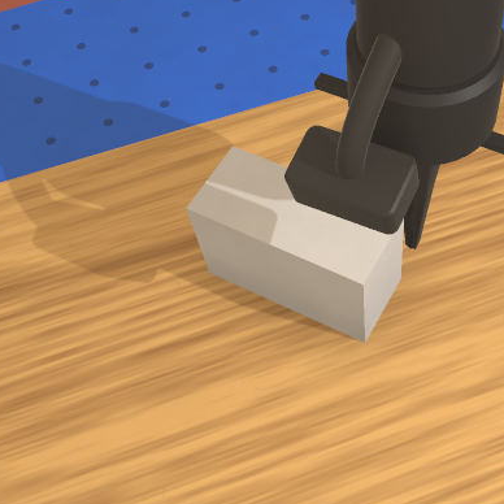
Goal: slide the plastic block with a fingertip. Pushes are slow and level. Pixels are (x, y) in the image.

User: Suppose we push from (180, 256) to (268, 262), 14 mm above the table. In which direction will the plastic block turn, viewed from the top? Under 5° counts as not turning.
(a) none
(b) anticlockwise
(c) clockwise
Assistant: a

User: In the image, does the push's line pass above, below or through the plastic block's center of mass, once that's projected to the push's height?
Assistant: Through it

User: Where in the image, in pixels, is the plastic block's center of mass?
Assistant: (300, 245)

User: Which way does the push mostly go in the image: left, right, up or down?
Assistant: right
